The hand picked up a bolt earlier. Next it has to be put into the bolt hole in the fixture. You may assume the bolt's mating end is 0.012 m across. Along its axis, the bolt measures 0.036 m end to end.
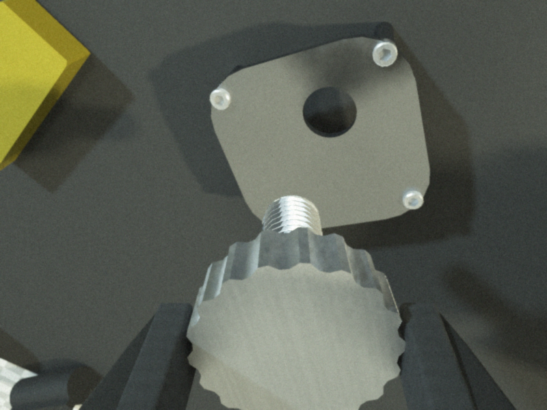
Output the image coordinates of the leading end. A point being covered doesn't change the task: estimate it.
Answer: [291, 219]
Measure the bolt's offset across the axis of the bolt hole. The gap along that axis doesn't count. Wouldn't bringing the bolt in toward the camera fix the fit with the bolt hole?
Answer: Yes
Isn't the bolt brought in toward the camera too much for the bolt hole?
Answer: No
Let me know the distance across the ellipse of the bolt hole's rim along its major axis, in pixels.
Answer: 54
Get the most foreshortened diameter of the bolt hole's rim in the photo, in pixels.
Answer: 50
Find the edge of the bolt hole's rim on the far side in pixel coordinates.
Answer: [323, 136]
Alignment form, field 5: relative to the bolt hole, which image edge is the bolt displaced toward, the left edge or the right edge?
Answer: Left edge
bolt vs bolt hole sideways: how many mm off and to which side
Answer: 2.5 mm, left
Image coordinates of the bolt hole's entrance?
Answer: [329, 113]
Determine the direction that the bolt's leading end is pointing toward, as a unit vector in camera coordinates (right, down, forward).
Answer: [0.03, -0.45, 0.89]
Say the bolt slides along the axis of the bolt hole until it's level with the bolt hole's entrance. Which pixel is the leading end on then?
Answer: [310, 149]
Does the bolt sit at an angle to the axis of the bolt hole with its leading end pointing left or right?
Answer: Left
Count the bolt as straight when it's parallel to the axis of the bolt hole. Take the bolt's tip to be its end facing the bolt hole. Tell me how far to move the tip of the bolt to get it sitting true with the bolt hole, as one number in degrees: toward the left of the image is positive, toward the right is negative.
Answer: -8°
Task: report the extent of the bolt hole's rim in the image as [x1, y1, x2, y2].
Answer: [302, 87, 356, 137]
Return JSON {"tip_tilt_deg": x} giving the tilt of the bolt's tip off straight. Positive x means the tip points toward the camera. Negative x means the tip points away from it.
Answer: {"tip_tilt_deg": -10}
